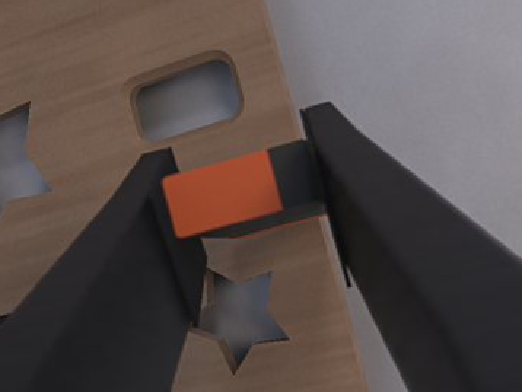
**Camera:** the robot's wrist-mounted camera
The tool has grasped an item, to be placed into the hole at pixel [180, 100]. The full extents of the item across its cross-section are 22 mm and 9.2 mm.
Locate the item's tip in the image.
[278, 207]

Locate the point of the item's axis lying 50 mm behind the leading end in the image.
[256, 196]

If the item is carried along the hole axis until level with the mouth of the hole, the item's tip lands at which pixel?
[289, 207]

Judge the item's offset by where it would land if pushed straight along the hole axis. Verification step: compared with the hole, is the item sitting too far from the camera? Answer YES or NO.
NO

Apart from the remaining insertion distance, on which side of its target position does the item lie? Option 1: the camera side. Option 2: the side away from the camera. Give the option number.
1

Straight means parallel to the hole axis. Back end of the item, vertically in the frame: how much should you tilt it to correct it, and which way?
5°, down

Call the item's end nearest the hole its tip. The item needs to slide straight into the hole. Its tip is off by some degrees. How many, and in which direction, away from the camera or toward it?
10 degrees, away from the camera.

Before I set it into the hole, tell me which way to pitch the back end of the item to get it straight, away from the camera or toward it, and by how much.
Away from the camera by 10°
